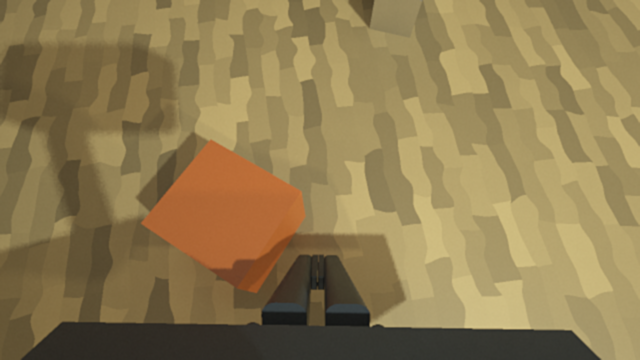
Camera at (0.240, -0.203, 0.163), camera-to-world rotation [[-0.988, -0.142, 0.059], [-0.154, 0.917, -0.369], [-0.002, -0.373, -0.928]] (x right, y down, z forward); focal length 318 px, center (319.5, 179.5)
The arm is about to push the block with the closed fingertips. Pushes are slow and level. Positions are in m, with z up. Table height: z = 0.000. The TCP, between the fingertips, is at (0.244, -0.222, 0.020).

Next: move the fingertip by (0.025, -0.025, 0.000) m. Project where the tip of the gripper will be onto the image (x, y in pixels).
(273, 198)

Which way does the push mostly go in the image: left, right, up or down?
up

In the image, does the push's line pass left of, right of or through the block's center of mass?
Right of it

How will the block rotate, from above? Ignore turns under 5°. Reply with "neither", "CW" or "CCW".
CCW
